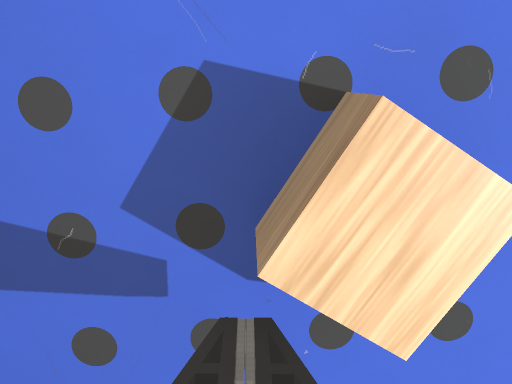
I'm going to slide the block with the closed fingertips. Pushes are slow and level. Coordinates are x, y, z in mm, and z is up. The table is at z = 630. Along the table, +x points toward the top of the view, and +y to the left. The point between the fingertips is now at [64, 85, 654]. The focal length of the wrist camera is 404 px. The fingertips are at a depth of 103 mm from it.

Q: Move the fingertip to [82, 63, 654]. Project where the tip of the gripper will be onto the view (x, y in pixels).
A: [334, 270]

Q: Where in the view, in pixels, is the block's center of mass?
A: [374, 217]

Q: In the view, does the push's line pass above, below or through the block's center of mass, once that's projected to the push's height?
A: Through it

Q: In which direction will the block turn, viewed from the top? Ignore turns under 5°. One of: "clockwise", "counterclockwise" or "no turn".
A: no turn
